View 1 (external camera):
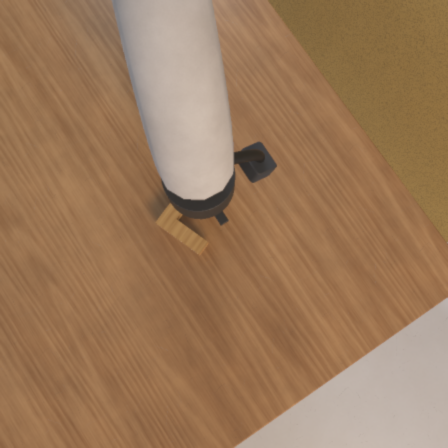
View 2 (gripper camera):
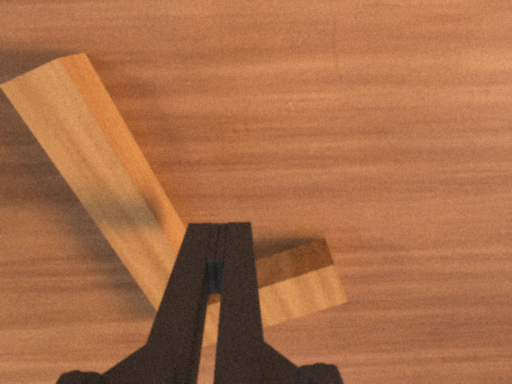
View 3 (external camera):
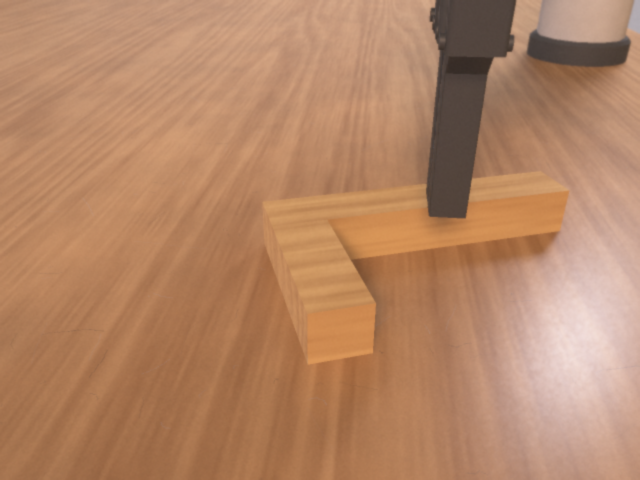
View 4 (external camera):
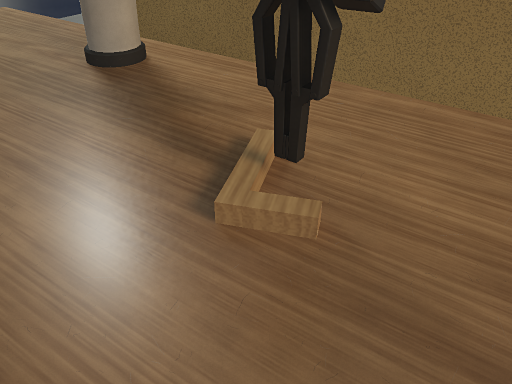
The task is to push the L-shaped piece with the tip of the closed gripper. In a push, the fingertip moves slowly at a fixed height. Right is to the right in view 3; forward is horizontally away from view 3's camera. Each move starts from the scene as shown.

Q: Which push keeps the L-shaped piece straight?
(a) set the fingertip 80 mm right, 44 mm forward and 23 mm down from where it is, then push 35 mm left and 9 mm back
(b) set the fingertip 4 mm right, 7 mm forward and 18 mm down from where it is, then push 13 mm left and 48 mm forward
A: (a)
